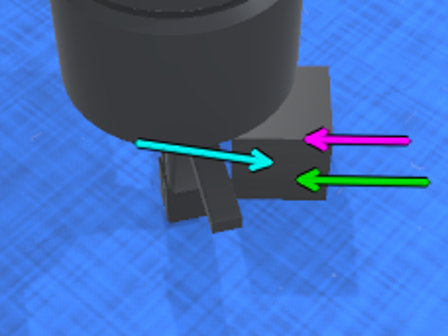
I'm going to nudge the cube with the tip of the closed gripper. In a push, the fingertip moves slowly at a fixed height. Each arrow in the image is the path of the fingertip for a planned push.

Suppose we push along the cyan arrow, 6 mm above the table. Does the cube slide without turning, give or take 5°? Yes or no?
No
